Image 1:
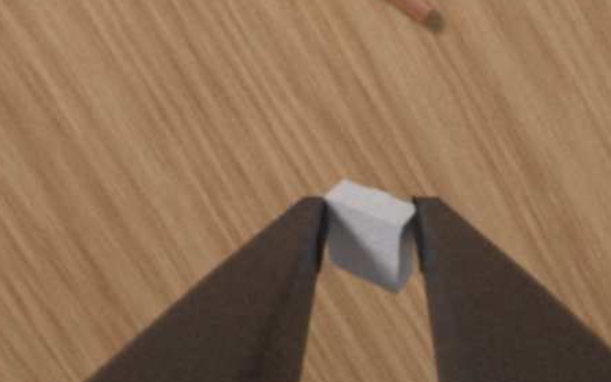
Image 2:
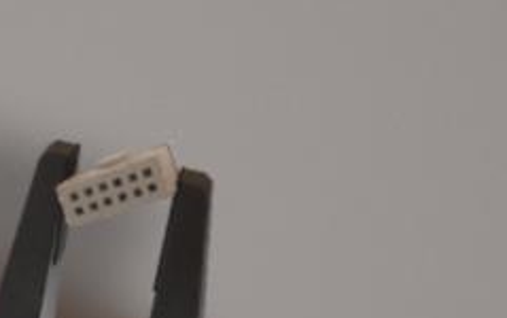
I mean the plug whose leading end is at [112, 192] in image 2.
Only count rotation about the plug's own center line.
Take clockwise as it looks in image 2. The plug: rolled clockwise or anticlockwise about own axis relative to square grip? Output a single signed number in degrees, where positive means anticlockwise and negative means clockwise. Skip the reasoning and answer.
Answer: +31
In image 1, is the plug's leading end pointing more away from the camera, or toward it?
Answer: Away
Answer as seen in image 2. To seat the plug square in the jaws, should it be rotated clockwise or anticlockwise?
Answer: Clockwise
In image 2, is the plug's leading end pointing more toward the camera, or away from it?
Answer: Toward
